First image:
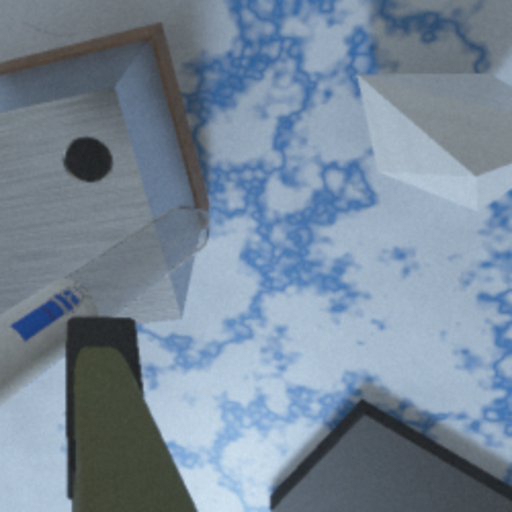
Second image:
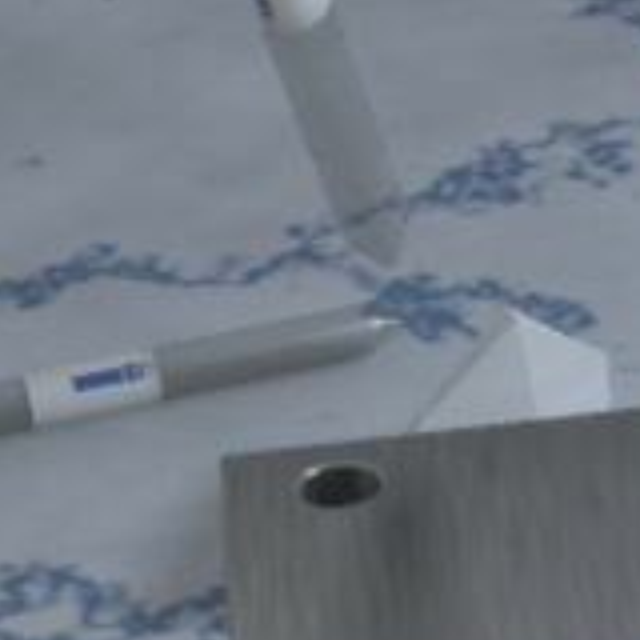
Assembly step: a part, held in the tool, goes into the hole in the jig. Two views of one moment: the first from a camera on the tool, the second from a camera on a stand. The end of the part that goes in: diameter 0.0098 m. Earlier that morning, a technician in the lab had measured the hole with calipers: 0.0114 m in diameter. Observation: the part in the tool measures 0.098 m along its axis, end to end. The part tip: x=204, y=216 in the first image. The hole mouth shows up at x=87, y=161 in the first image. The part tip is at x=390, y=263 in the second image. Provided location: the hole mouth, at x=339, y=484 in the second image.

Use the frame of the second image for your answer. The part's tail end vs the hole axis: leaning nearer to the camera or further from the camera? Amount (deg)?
Nearer, 18 degrees
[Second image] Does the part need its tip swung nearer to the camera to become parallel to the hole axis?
Yes
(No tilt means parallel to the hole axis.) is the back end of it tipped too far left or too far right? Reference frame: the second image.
left
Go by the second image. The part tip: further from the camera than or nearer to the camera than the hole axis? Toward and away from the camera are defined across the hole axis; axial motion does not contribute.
Further
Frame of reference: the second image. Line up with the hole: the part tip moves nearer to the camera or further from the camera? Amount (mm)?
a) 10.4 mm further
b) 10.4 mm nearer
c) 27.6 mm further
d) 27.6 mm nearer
d
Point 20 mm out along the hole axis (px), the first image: x=65, y=196
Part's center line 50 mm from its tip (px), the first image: x=64, y=313
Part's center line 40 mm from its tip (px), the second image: x=311, y=53
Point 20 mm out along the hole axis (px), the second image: x=323, y=354
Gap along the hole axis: 18.4 mm
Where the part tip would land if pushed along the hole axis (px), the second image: x=403, y=378
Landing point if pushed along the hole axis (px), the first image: x=212, y=180
